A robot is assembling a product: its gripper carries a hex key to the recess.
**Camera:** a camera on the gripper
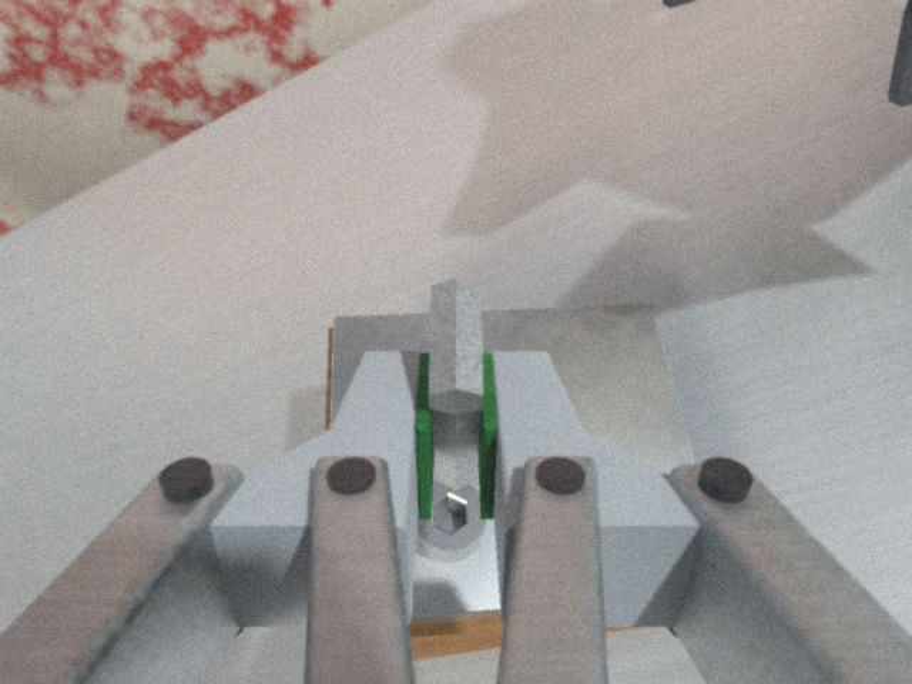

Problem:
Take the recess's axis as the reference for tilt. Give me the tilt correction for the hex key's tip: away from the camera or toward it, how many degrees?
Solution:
Toward the camera, 2°
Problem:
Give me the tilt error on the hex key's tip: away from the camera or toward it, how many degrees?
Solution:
Away from the camera, 2°
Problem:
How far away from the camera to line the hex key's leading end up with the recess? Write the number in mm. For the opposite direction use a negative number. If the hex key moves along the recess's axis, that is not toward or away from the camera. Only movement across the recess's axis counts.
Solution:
4.4
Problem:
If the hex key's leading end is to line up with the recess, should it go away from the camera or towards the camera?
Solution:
away
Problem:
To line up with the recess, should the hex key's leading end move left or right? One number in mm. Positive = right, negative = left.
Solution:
-0.5
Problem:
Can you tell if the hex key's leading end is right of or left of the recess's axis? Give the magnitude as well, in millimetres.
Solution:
right, 0.5 mm
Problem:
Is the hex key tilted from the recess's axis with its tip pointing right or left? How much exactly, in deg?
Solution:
right, 2 degrees
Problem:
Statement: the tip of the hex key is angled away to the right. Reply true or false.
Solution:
true
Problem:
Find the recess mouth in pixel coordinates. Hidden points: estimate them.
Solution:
(449,513)
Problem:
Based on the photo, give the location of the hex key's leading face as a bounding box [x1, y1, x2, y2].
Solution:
[439, 452, 472, 487]
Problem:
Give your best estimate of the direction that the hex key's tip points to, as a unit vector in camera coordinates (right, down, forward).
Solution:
[0.00, 0.50, 0.86]
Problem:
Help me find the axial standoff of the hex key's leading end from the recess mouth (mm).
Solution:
34.1 mm
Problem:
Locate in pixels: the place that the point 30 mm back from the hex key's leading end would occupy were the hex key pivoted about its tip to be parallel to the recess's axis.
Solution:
(464,369)
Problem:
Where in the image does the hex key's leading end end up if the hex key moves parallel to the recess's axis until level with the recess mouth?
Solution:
(450,535)
